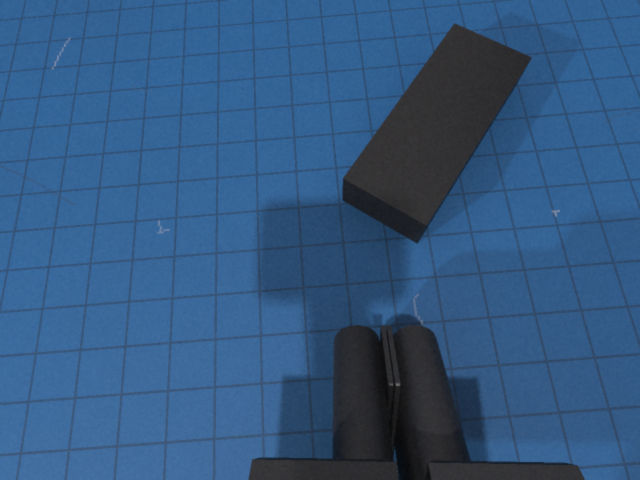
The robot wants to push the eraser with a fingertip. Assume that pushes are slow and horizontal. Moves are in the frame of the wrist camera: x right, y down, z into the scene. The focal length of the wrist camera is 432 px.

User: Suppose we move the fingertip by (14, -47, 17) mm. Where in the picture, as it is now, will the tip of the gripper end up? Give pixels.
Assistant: (427, 166)

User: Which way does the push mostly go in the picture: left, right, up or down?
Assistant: up

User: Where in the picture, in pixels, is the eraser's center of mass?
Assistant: (436, 129)

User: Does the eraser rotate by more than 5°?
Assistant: No
